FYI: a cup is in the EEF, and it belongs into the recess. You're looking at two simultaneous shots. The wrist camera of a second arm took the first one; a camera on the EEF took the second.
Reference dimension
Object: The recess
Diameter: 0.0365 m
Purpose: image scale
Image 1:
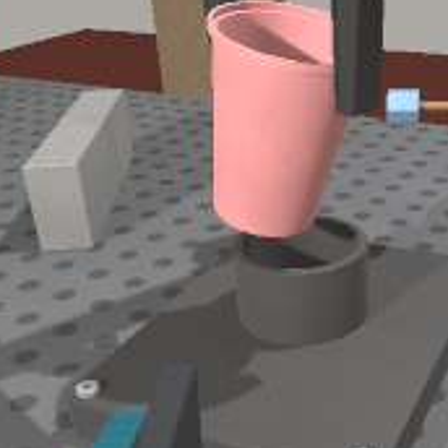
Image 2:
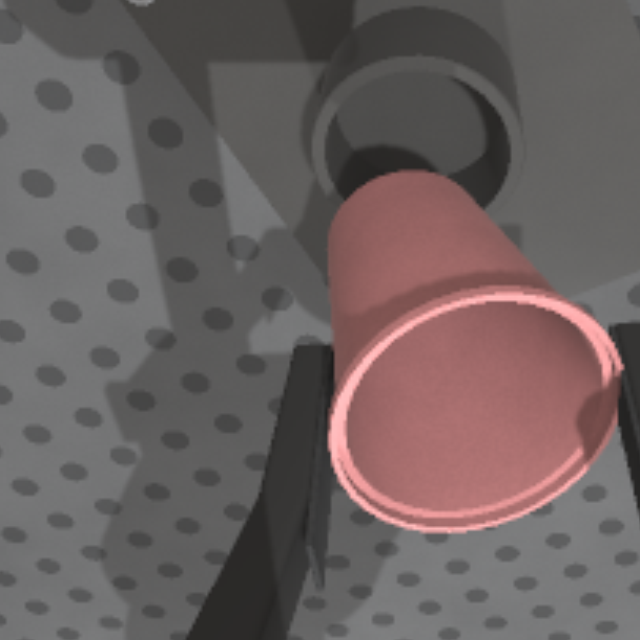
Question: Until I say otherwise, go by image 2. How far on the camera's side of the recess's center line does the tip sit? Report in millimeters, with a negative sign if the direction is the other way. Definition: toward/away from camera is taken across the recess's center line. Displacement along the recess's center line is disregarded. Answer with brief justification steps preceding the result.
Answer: Image 2: tip at x=405, y=241, recess at x=417, y=155
Image 1: tip at x=264, y=208, recess at x=300, y=241
Let g be the gap along the axis, d the offset away from image 2's camera, and s the offset to the right in image 2
s ≈ -1.4 mm
In image 2 it looks 16.4 mm out along the axis: 0.5 g + 0.87 d + 0.01 s = 16.4
In image 1 it looks 10.3 mm out along the axis: 0.9 g - 0.24 d - 0.36 s = 10.3
Solving: g = 13.8 mm, d = 10.9 mm
So: -10.9
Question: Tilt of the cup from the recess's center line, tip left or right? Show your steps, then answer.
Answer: Tip at x=405, y=241
50 mm back along its center line: x=475, y=407
If it were straight, that would be at x=394, y=435
The difference has a component of 79.7 px right
At about 6.79 px/mm, that's 79.7 / 6.79 = 11.7 mm
Its tail end leans asin(11.7 / 50) = 14° that way, so its tip points left
So: left
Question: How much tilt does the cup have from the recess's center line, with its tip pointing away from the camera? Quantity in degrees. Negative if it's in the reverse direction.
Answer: 6
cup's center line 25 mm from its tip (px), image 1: x=277, y=131
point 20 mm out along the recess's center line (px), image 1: x=297, y=180
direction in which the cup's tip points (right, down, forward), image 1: [-0.18, 0.80, 0.57]
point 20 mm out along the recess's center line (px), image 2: x=415, y=211
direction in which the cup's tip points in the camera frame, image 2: [-0.25, -0.50, 0.83]
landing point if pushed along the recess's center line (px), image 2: x=408, y=202
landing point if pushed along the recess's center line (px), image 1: x=268, y=249
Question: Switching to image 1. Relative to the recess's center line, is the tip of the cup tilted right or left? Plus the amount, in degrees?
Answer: 12° left
